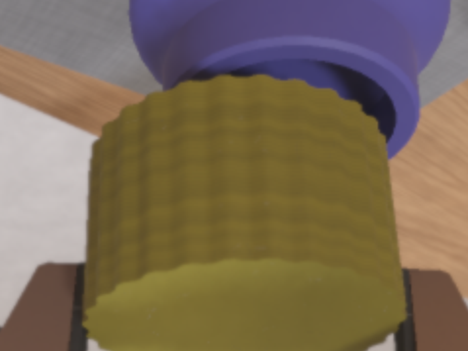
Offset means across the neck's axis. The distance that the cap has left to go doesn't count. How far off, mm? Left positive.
8.5 mm
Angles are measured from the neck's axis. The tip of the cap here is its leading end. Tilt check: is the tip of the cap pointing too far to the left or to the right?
left
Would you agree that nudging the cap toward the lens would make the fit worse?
No
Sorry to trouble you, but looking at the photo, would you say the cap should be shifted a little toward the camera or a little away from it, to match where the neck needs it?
toward
